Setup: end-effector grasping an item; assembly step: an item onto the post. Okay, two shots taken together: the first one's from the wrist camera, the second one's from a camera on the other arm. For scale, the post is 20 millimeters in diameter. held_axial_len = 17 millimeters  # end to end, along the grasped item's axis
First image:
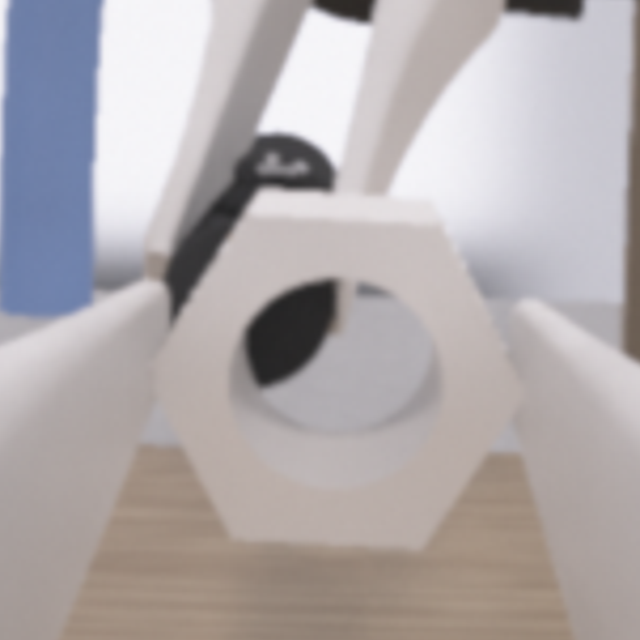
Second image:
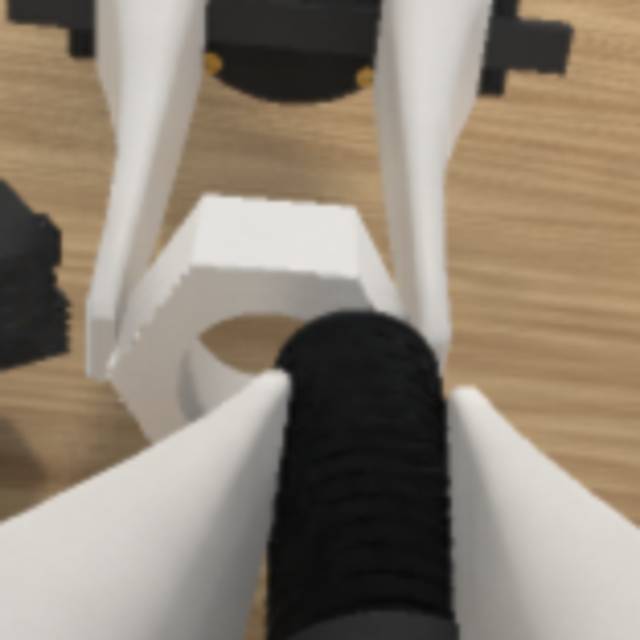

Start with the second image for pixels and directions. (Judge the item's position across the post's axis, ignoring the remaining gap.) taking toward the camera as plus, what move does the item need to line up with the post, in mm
+2 mm

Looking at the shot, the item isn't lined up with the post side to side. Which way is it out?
Left

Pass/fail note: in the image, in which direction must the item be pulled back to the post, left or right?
Right
